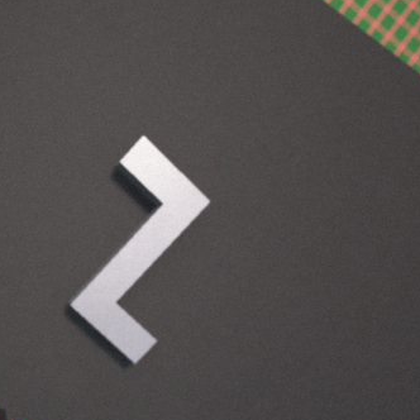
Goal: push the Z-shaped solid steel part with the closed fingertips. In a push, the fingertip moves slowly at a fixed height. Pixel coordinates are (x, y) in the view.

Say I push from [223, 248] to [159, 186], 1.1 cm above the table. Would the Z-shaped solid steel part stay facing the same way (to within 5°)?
No
